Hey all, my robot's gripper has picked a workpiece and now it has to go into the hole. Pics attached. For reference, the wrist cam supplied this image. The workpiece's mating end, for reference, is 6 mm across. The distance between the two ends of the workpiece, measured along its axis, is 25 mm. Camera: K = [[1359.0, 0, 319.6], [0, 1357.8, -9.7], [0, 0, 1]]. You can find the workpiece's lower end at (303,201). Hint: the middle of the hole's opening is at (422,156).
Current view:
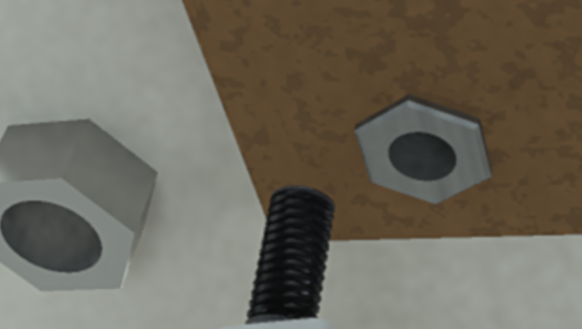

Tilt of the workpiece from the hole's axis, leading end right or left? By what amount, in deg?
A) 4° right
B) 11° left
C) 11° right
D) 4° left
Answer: D

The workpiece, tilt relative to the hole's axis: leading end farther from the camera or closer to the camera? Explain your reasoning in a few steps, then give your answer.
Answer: If it were straight, the workpiece would be seen about 49° from end-on
It's seen about 61° from end-on
Its back end leans 61 - 49 = 12° farther from the camera, so its leading end points closer to the camera
Answer: Closer

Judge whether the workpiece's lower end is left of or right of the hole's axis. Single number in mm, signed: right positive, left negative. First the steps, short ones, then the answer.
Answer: Leading end at (303,201), hole at (422,156)
Gap along the axis ≈ 12.3 mm
Pushed straight in, it lands at (328,105)
Its miss has a component of 102.4 px left
Scale that way ≈ 10.51 px/mm
Offset = 102.4 / 10.51 = 9.7 mm
Answer: -9.7

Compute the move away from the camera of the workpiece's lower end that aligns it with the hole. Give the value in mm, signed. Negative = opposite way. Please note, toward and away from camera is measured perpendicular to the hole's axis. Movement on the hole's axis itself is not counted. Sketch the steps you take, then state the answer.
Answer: Leading end at (303,201), hole at (422,156)
Gap along the axis ≈ 12.3 mm
Pushed straight in, it lands at (328,105)
Its miss has a component of 28.9 px closer to the camera
Scale that way ≈ 7.41 px/mm
Offset = 28.9 / 7.41 = 3.9 mm
Answer: +3.9

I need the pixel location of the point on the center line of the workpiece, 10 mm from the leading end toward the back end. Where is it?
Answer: (284,306)

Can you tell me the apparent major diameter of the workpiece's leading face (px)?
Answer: 66 px

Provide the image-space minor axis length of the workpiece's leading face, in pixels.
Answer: 32 px

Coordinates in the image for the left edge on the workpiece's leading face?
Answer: (270,195)

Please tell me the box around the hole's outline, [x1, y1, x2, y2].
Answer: [388, 131, 456, 181]

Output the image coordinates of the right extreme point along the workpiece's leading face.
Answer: (335,207)

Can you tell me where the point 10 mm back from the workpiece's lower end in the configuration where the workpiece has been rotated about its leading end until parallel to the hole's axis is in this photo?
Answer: (279,291)
